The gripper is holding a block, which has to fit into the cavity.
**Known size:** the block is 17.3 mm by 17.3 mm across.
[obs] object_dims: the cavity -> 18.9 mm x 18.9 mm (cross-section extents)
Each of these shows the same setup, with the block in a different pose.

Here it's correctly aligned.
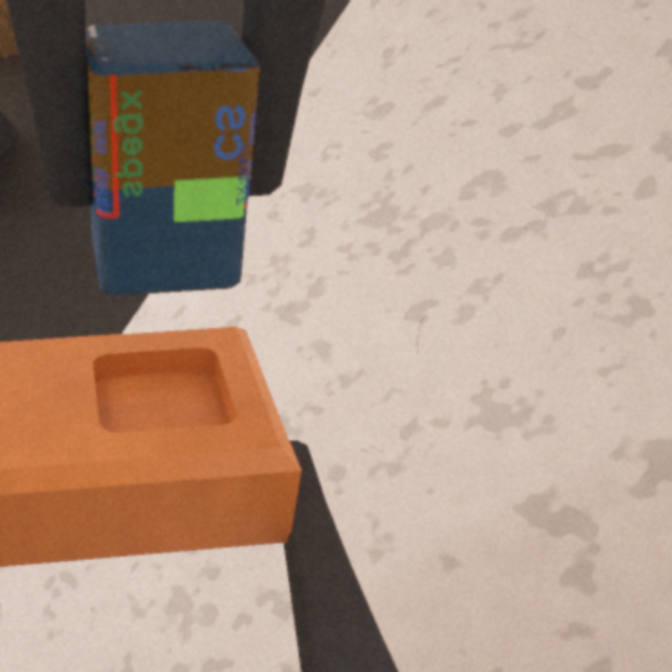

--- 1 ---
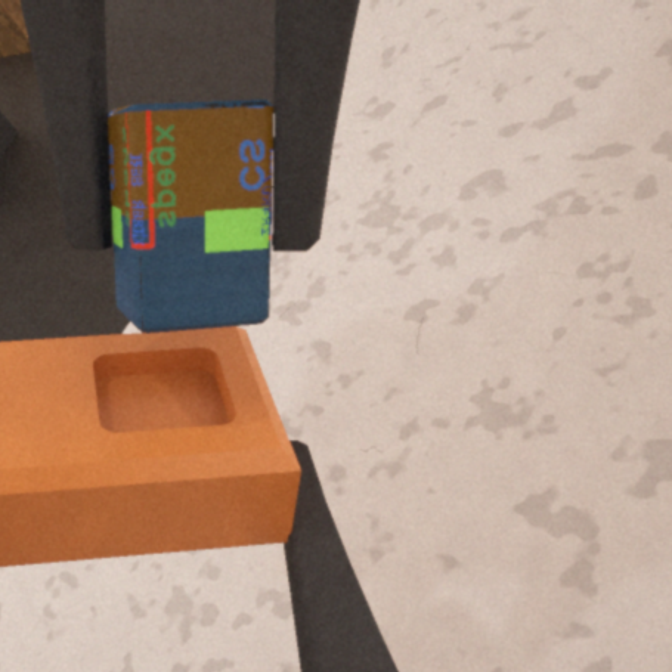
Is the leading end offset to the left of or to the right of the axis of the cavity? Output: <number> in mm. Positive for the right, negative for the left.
+4
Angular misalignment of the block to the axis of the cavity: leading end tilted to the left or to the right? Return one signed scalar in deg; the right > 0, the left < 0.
+2.6
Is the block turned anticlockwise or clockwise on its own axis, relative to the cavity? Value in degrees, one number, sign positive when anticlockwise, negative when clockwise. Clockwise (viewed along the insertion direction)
+5.2

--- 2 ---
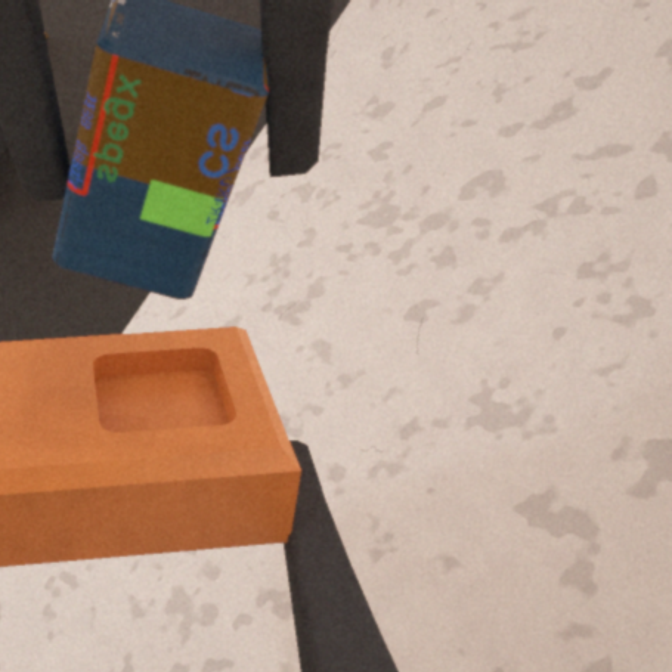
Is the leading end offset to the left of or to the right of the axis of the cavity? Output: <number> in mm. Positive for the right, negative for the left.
-4
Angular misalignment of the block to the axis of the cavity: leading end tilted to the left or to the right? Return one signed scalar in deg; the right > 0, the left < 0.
-14.6
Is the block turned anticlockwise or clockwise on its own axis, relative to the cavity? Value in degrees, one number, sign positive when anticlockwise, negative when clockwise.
-11.3

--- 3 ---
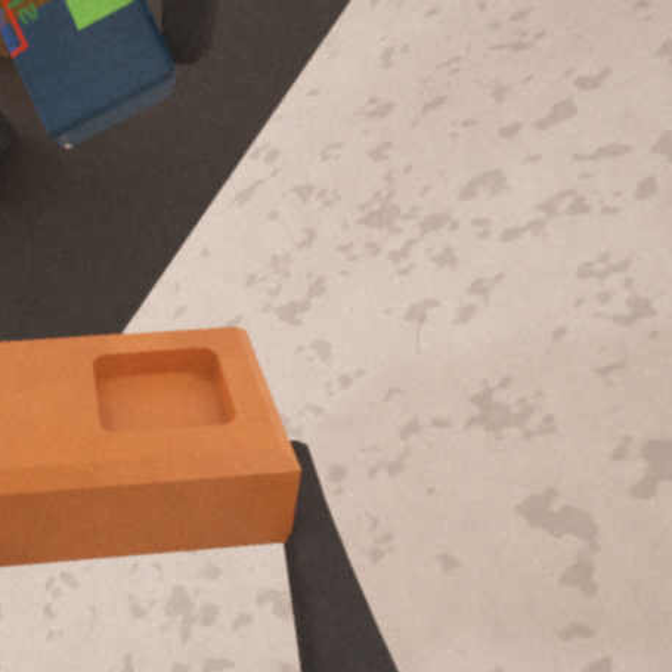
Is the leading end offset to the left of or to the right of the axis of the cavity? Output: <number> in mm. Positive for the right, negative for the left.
-6
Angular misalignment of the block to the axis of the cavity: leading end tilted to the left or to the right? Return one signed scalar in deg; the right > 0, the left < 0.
+24.9
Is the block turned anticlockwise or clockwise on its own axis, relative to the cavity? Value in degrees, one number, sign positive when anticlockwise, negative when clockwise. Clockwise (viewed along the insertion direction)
-0.6

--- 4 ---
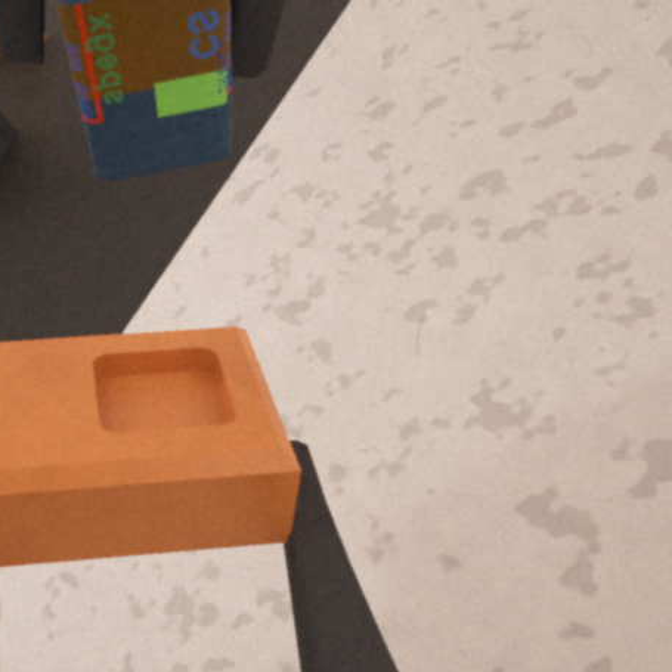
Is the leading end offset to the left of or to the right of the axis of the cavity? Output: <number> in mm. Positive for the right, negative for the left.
-1
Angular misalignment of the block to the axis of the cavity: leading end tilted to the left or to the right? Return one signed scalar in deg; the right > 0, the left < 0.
+5.5
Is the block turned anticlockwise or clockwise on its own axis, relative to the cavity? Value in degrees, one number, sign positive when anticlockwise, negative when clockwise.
0.0
